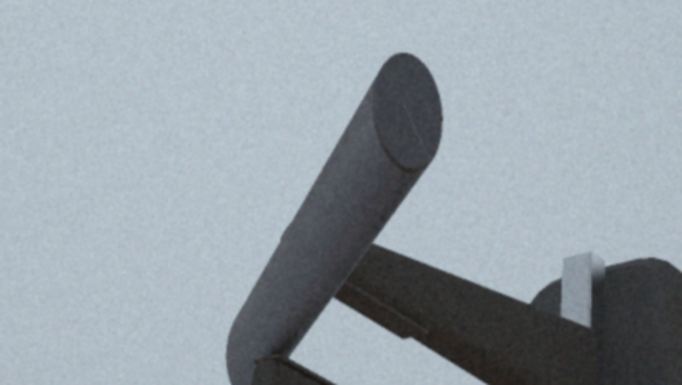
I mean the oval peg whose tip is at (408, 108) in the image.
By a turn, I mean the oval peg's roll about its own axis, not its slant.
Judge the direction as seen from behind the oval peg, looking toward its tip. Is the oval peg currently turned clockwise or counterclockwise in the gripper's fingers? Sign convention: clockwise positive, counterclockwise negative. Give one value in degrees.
7
